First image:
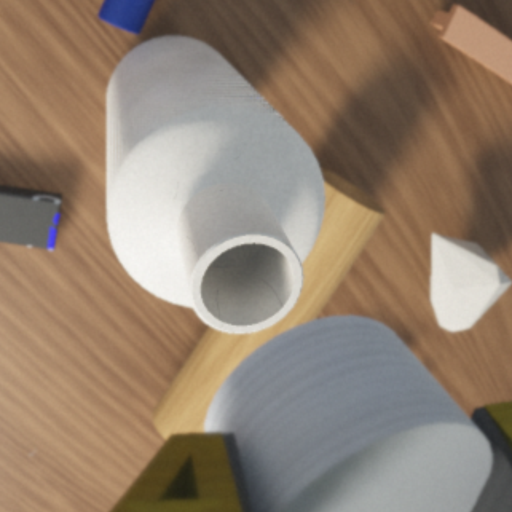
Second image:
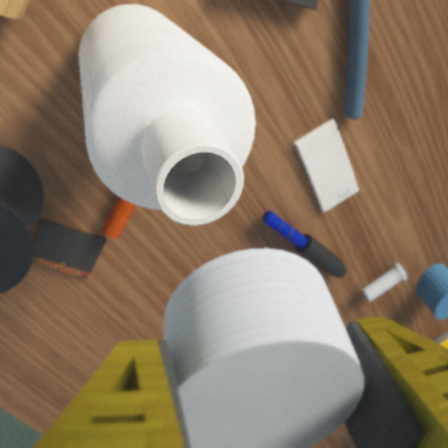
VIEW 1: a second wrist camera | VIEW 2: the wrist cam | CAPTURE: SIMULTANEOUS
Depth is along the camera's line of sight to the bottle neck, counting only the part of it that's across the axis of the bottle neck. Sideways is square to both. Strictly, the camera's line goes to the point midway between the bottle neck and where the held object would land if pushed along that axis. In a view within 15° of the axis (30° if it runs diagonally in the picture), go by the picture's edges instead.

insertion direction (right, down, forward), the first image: [-0.02, -0.37, 0.93]
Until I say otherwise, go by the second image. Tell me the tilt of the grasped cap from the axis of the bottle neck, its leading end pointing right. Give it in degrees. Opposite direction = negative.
7
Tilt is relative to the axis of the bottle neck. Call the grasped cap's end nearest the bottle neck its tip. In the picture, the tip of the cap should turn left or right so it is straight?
left
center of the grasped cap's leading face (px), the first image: (310, 407)
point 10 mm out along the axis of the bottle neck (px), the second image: (214, 214)
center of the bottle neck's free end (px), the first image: (247, 285)
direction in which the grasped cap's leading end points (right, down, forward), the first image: [-0.15, -0.37, 0.92]
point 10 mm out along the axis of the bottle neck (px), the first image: (262, 323)
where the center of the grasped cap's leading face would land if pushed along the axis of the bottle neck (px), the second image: (197, 203)
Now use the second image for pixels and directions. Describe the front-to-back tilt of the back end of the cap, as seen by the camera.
Leaning toward the camera
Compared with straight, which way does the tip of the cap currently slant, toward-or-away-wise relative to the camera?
Away from the camera
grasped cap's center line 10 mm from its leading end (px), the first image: (350, 473)
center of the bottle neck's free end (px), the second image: (200, 186)
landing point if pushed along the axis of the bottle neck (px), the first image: (251, 264)
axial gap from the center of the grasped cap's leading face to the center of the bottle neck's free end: 31.7 mm
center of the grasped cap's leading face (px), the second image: (247, 316)
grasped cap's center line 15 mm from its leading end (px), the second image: (265, 401)
